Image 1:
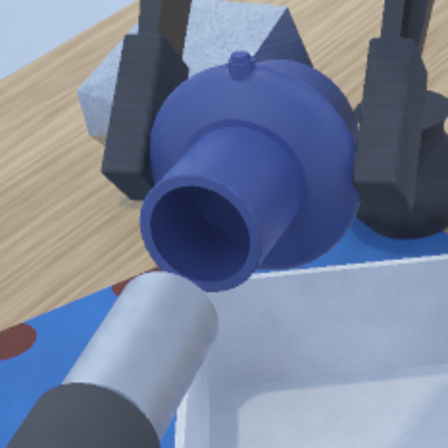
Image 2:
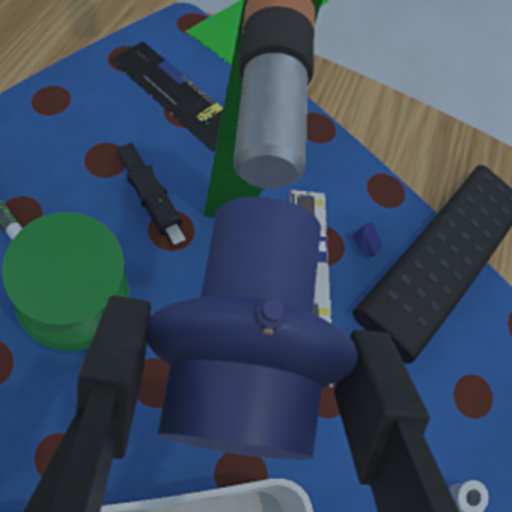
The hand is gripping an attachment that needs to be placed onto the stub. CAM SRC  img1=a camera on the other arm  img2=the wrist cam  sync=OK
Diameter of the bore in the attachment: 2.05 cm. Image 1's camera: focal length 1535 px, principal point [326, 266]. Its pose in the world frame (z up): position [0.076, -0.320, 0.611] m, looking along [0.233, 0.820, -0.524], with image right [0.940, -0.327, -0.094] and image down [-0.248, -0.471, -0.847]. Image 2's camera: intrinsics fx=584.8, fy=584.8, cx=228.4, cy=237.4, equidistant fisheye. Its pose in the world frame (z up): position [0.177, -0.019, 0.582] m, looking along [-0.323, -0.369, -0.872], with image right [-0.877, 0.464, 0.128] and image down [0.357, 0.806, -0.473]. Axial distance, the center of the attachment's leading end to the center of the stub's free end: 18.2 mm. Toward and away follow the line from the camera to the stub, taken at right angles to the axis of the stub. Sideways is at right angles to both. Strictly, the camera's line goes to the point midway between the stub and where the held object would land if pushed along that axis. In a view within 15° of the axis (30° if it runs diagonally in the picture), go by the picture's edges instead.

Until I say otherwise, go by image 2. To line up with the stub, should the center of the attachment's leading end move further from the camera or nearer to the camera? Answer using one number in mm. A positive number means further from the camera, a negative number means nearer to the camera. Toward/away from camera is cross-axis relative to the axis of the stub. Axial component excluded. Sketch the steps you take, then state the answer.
Image 2: leading end at [268, 223], stub at [268, 172]
Image 1: leading end at [199, 234], stub at [172, 309]
Let g be the gap along the axis, d the offset away from image 2's camera, and s the offset to the right in image 2
s ≈ 0.9 mm
In image 2 it looks 11.8 mm out along the axis: 0.81 g + 0.58 d = 11.8
In image 1 it looks 14.9 mm out along the axis: 0.64 g - 0.69 d - 0.33 s = 14.9
Solving: g = 18.2 mm, d = -5.1 mm
Answer: 5.1
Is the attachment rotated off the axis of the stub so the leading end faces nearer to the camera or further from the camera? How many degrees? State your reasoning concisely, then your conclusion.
Leading end at [268, 223]
50 mm back along its center line: [236, 436]
If it were straight, that would be at [250, 435]
The difference has a component of 3.1 px further from the camera
At about 0.82 px/mm, that's 3.1 / 0.82 = 3.8 mm
Its rear end leans asin(3.8 / 50) = 4° that way, so its leading end points nearer to the camera
Answer: 4 degrees nearer
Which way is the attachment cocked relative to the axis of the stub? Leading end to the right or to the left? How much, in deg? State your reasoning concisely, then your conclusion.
Leading end at [268, 223]
50 mm back along its center line: [236, 436]
If it were straight, that would be at [250, 435]
The difference has a component of 13.4 px to the left
At about 4.87 px/mm, that's 13.4 / 4.87 = 2.8 mm
Its rear end leans asin(2.8 / 50) = 3° that way, so its leading end points to the right
Answer: 3 degrees right
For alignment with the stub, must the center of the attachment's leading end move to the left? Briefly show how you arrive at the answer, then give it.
Leading end at [268, 223], stub at [268, 172]
Gap along the axis ≈ 18.2 mm
Pushed straight on, it lands at [272, 161]
Its miss has a component of 3.4 px to the right
Scale that way ≈ 3.89 px/mm
Offset = 3.4 / 3.89 = 0.9 mm
Answer: Yes
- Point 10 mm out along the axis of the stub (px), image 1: [190, 280]
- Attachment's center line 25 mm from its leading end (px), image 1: [244, 181]
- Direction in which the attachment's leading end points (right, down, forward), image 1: [-0.30, 0.46, -0.84]
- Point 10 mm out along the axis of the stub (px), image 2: [266, 204]
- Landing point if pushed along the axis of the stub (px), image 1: [167, 286]
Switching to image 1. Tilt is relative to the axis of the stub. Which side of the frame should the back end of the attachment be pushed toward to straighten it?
Left
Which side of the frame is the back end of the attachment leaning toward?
Right
